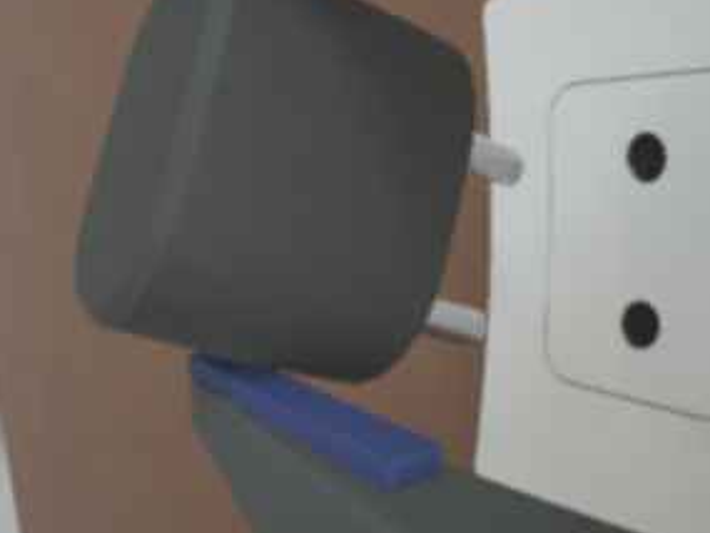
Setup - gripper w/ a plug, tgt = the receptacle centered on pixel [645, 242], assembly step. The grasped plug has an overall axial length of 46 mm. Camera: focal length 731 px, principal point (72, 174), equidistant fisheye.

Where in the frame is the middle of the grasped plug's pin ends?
(496, 249)

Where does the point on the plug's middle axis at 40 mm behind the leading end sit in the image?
(194, 143)

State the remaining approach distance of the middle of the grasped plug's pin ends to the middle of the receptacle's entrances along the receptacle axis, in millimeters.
11.9 mm

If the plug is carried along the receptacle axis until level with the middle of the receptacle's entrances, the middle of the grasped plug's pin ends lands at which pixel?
(554, 240)

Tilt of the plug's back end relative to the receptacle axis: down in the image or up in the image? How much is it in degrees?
up, 19 degrees

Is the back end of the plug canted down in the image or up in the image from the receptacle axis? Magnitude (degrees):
up, 19 degrees

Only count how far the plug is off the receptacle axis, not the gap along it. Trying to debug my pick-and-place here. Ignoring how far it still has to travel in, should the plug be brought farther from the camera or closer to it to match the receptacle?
Closer

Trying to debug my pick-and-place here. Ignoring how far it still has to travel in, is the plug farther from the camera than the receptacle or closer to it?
Farther

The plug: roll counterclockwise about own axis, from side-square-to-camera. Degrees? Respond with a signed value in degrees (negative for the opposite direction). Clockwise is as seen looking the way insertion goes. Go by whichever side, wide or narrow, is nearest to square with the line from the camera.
9

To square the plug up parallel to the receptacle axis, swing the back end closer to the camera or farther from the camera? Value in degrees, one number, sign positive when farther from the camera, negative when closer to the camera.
-1

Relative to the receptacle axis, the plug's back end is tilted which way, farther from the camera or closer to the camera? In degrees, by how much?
farther, 1 degree

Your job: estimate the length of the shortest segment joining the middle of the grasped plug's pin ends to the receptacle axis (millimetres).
14.0 mm
